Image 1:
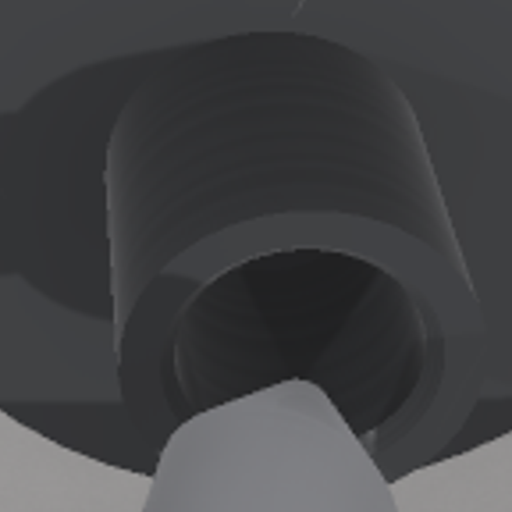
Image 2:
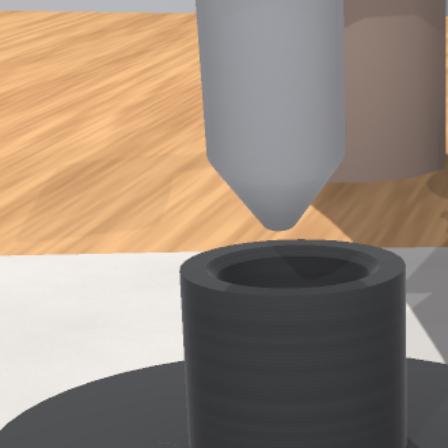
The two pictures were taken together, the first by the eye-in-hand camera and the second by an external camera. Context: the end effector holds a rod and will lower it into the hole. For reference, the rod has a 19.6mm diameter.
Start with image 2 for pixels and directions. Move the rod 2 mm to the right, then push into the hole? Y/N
No. Swing the rod's rear end 18° away from the viewer, pivoting on its tip. Then make that move, and push it straight in.
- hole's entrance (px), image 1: [302, 363]
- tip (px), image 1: [302, 403]
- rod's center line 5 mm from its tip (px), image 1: [291, 444]
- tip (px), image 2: [279, 222]
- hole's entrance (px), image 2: [293, 265]
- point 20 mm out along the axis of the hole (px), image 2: [288, 130]
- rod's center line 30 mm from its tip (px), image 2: [271, 30]
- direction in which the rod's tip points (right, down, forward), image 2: [-0.02, 0.79, 0.61]
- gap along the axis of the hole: 7 mm
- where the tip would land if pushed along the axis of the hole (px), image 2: [280, 267]
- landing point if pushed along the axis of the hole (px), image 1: [291, 347]
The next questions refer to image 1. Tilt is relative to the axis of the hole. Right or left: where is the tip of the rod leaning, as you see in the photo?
right
